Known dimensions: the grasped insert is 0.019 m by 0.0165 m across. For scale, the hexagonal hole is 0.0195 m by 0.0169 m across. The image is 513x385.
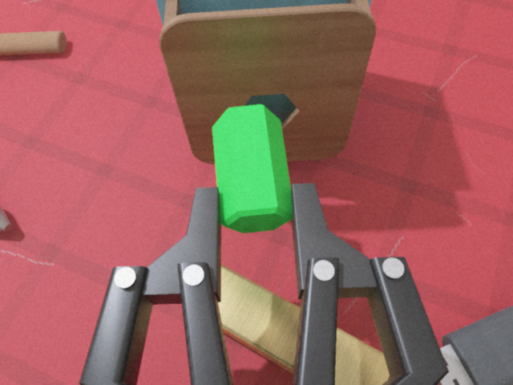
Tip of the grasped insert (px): (246, 120)
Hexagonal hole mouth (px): (268, 112)
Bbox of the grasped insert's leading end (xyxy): [218, 104, 273, 134]
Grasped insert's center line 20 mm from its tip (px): (253, 186)
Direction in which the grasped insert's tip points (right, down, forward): [-0.10, -0.92, 0.37]
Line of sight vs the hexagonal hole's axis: 51.6 degrees
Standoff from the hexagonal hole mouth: 11.6 mm
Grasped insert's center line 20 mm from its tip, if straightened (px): (247, 183)
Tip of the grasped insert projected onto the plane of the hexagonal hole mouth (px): (245, 88)
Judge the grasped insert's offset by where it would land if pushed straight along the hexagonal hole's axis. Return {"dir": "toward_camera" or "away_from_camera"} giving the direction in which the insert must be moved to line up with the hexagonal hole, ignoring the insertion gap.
{"dir": "away_from_camera"}
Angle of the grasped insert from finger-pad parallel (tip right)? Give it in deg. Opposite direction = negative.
-4.2
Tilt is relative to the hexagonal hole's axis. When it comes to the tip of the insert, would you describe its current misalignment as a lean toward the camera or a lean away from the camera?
Toward
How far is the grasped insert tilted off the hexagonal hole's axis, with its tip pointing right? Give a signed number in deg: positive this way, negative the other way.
-4.1
